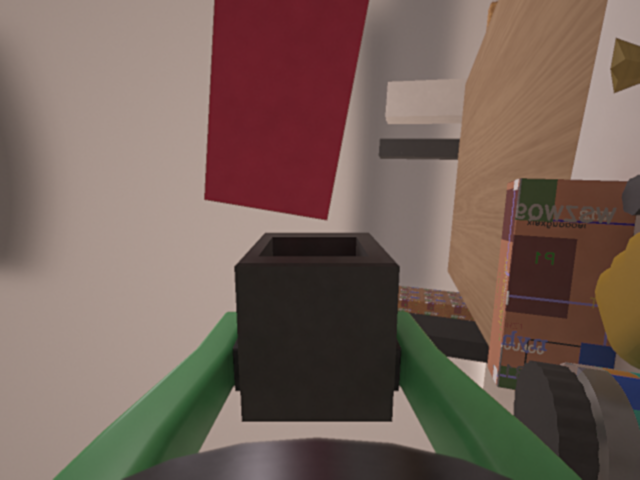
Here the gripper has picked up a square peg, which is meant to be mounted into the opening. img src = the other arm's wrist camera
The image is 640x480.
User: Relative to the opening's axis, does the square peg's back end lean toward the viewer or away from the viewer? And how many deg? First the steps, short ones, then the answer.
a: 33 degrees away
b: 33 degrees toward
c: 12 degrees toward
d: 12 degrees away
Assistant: If it were straight, the square peg would be seen about 87° from end-on
It's seen about 75° from end-on
Its back end leans 87 - 75 = 12° toward the viewer, so its leading end points away from the viewer
Final answer: c
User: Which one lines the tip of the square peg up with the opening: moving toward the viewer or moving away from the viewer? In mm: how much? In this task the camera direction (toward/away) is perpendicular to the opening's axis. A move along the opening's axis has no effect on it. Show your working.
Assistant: Leading end at (274, 195), opening at (314, 245)
Gap along the axis ≈ 15.1 mm
Pushed straight in, it lands at (275, 253)
Its miss has a component of 7.2 px toward the viewer
Scale that way ≈ 0.75 px/mm
Offset = 7.2 / 0.75 = 9.6 mm
Final answer: 9.6 mm away
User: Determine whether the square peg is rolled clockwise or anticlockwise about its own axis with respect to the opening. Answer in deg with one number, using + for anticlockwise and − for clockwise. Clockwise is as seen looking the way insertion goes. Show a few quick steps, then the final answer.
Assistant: Across its leading end, its midline runs from (221, 186) to (326, 204)
Matched to the opening, that would run from (221, 186) to (326, 204)
So it's rolled about 0°
Final answer: 0
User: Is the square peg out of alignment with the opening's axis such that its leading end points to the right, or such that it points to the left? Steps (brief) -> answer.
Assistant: Leading end at (274, 195)
30 mm back along its center line: (290, 67)
If it were straight, that would be at (271, 69)
The difference has a component of 20.3 px to the right
At about 4.32 px/mm, that's 20.3 / 4.32 = 4.7 mm
Its back end leans asin(4.7 / 30) = 9° that way, so its leading end points to the left
Final answer: left
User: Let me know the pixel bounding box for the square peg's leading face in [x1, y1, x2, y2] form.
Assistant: [203, 176, 327, 220]
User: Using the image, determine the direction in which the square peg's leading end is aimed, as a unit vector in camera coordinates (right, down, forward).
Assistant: [-0.17, 0.92, 0.36]
